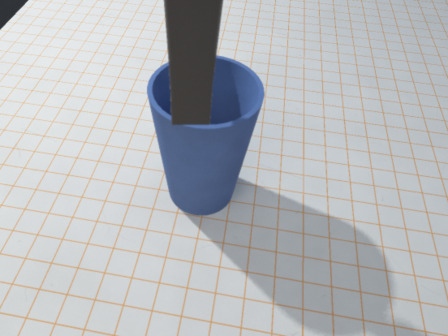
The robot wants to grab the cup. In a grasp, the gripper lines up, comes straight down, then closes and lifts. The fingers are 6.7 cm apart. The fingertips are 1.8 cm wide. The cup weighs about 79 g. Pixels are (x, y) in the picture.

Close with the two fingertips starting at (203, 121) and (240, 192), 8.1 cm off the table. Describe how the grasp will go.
It's held firmly, and lifts cleanly.
